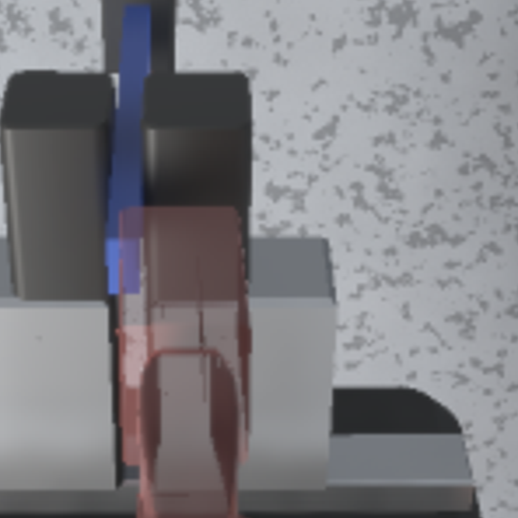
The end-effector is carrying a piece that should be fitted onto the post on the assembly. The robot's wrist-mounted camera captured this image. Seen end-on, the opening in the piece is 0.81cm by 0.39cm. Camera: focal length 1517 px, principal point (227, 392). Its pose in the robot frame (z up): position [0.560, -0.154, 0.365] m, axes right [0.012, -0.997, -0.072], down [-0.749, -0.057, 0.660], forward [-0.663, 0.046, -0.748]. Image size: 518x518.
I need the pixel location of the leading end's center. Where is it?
(180, 272)
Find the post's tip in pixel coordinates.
(123, 267)
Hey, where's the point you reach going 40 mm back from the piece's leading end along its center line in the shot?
(189, 494)
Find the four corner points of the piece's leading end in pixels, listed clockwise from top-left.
(120, 206), (238, 204), (236, 335), (125, 337)
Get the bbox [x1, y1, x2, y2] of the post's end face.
[106, 239, 140, 293]
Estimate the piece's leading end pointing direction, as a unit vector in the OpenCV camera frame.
[-0.05, -0.57, 0.82]
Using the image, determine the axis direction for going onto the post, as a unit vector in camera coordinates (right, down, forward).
[-0.01, -0.67, 0.74]
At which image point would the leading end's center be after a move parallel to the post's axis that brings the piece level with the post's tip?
(180, 265)
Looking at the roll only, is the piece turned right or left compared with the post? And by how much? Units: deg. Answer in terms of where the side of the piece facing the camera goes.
0°
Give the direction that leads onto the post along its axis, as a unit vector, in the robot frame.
[0.01, 0.09, -1.00]
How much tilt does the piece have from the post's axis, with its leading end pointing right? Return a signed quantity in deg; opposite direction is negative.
-1
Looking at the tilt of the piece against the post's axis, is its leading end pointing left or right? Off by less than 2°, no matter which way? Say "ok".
ok
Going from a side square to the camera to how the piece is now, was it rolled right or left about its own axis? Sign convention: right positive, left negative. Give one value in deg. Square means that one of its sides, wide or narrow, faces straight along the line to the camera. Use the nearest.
2
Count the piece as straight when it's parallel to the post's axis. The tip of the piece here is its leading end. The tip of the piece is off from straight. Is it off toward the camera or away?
away
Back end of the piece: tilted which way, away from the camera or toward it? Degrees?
Toward the camera, 7°
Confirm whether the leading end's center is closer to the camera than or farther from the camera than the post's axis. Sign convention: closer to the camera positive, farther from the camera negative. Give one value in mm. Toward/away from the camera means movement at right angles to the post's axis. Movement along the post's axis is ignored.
0.5
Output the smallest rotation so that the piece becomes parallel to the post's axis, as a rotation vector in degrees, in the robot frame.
[-2, -7, -1]
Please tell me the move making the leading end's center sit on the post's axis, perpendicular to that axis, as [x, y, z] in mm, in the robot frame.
[-0.2, 6.4, 0.6]
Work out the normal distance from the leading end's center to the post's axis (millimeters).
6.5 mm
